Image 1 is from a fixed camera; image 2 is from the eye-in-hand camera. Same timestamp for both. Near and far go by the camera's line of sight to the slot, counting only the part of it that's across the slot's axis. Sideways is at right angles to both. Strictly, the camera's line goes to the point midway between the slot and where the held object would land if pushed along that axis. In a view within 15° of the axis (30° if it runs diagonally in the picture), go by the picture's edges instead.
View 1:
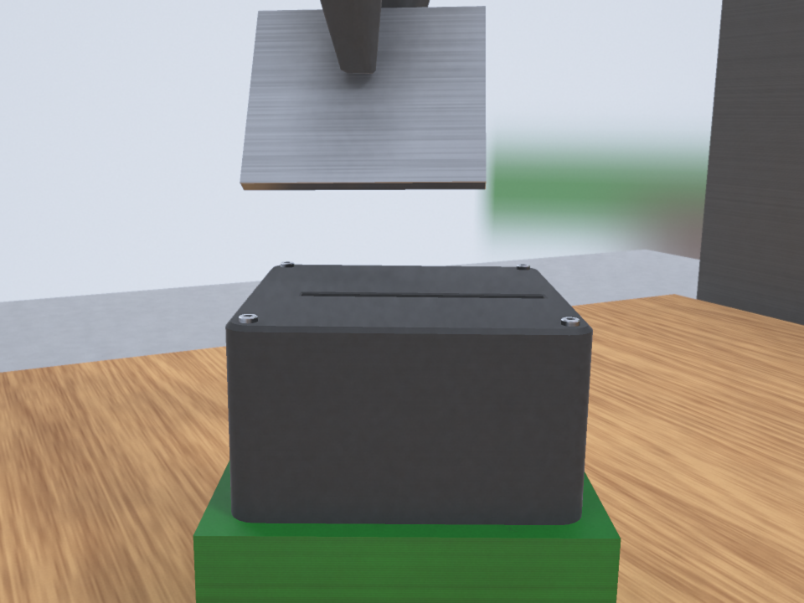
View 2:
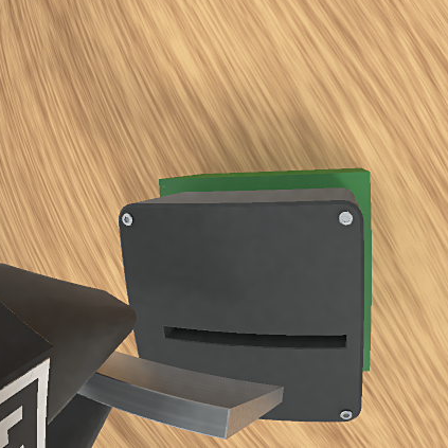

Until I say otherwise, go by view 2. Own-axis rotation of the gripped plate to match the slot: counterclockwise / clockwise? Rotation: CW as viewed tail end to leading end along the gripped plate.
Counterclockwise
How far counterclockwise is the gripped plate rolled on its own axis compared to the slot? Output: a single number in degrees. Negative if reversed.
-5
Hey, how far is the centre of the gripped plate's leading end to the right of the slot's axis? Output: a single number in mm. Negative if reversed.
-14.9
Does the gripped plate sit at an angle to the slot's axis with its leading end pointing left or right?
Right
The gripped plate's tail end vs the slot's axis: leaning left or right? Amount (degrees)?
16° left
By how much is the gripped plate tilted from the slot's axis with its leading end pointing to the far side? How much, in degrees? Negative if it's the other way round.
28
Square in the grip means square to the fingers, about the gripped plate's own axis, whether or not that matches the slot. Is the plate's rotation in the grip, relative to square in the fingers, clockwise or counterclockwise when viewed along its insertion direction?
Counterclockwise
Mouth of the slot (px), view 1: (423, 295)
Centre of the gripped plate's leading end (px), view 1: (362, 186)
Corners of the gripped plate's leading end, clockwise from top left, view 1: (239, 183), (486, 182), (485, 189), (243, 190)
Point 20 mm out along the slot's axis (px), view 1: (424, 221)
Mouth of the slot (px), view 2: (249, 340)
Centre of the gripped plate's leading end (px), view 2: (170, 373)
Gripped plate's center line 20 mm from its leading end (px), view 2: (138, 372)
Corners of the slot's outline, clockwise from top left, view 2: (162, 326), (346, 335), (346, 348), (164, 338)
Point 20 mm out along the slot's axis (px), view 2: (234, 370)
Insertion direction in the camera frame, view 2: [0.12, -0.01, 0.99]
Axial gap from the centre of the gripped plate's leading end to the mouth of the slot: 28.8 mm
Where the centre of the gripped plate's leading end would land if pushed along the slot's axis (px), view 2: (203, 332)
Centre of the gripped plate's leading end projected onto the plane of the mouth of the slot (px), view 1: (362, 293)
